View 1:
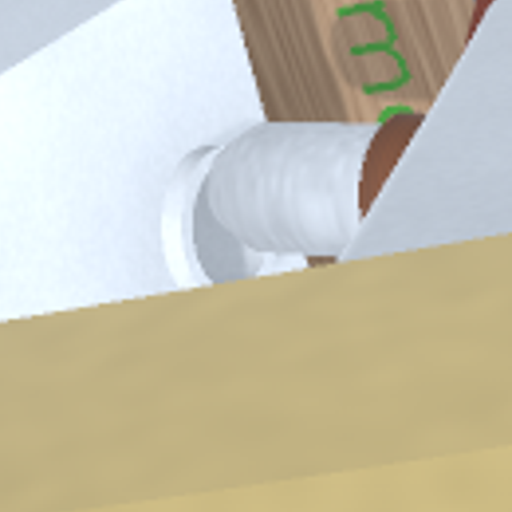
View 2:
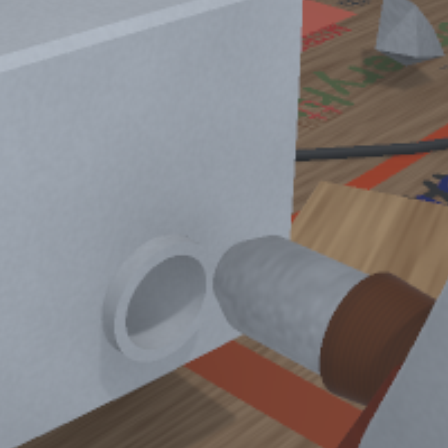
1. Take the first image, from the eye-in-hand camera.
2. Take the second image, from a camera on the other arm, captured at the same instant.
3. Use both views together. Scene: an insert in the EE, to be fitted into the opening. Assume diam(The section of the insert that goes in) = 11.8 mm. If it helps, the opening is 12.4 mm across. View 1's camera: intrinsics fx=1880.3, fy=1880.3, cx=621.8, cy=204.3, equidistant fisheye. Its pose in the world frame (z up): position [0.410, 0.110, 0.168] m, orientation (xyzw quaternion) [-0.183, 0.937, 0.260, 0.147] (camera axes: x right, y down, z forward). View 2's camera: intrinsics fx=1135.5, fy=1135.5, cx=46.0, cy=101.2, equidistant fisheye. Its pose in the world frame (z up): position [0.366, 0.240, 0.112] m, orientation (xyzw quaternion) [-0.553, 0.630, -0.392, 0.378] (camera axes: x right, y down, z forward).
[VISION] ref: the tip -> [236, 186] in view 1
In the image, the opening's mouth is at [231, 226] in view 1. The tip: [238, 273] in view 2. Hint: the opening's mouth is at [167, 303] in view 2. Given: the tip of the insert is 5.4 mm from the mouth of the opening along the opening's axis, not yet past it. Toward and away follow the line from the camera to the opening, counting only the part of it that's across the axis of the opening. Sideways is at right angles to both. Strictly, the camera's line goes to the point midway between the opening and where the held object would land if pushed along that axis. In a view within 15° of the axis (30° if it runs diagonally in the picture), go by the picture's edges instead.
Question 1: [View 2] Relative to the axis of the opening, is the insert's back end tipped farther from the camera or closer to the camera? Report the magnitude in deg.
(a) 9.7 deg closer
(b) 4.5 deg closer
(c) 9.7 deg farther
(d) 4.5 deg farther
b
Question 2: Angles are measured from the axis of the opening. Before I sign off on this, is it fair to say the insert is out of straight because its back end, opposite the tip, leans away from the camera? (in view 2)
No
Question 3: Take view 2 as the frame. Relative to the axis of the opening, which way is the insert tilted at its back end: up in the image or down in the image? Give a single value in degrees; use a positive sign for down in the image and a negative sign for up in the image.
-3.6
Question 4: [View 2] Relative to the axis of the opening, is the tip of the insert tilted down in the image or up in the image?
down
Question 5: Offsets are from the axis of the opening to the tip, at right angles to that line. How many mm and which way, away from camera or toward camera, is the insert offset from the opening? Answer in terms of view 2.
1.4 mm away from the camera.
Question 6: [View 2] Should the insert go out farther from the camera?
No
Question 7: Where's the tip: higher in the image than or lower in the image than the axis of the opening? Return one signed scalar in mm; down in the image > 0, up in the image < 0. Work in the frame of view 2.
-7.4
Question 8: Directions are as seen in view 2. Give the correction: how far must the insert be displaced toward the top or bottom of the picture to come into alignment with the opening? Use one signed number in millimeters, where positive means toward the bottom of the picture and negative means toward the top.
+7.4 mm
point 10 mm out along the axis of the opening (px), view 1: [317, 225]
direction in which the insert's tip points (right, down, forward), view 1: [-0.87, -0.03, 0.49]
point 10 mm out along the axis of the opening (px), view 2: [224, 341]
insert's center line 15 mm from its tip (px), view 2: [333, 319]
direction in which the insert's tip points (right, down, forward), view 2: [-0.55, -0.22, 0.80]
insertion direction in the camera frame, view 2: [-0.57, -0.31, 0.76]
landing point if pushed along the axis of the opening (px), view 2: [207, 254]
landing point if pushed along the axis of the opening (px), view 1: [189, 187]
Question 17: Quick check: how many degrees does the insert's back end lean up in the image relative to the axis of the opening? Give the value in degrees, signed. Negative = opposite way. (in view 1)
-3.0
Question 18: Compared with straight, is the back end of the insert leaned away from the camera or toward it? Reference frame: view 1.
Toward the camera
